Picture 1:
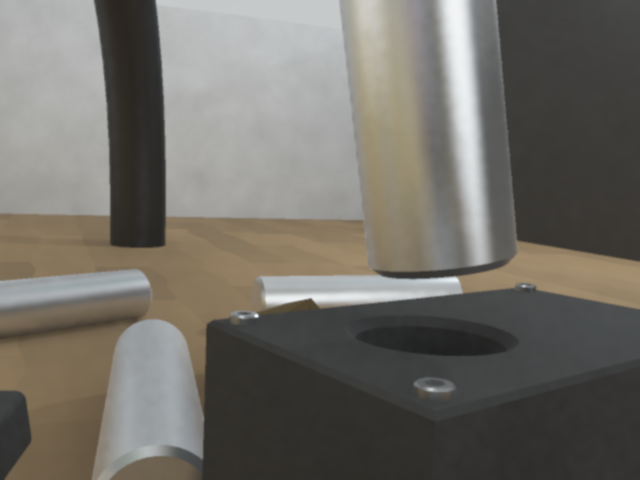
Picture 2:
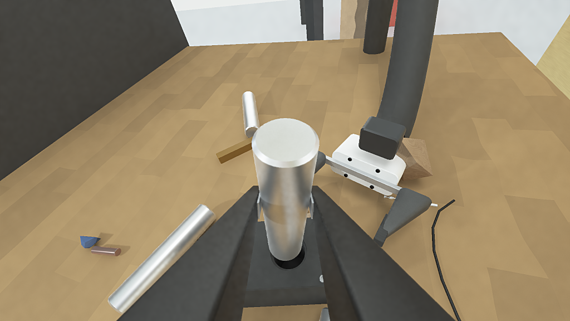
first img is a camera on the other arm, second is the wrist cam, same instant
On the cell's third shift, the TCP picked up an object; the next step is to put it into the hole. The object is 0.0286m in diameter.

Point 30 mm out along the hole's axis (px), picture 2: (284,236)

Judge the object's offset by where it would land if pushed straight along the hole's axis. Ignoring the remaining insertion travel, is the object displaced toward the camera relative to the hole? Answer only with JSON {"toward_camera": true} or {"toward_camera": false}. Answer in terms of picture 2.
{"toward_camera": false}

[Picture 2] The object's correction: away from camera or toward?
Toward the camera.
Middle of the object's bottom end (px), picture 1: (442,266)
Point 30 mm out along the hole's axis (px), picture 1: (439,180)

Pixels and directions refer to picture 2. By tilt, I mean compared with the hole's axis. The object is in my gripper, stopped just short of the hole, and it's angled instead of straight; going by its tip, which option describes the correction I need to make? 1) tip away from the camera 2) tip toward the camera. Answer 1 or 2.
2

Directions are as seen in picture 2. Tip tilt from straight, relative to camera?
7° away from the camera.
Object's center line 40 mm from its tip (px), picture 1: (421,57)
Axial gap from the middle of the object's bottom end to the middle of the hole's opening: 0.0133 m
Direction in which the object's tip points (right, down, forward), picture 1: [0.12, 0.99, 0.11]
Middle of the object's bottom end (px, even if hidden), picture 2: (285,243)
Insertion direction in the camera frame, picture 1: [-0.04, 0.99, 0.10]

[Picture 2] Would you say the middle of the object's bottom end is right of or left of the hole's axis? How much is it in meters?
Left, 0.0009 m
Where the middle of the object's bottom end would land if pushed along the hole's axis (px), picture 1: (438,333)
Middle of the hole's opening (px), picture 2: (288,251)
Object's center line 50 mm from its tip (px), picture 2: (285,219)
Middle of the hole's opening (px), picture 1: (430,333)
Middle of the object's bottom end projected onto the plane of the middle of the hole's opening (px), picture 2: (287,250)

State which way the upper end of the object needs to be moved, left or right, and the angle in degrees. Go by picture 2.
Left, 6 degrees

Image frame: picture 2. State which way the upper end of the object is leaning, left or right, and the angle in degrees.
Right, 6 degrees
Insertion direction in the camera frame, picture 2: [0.13, 0.69, 0.71]

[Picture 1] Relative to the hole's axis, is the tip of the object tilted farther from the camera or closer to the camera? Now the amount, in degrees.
Farther, 2°

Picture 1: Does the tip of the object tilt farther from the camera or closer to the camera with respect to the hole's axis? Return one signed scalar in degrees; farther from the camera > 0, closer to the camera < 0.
+2

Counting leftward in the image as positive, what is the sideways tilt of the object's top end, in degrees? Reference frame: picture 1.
9°

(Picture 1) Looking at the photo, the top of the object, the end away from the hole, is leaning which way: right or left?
left
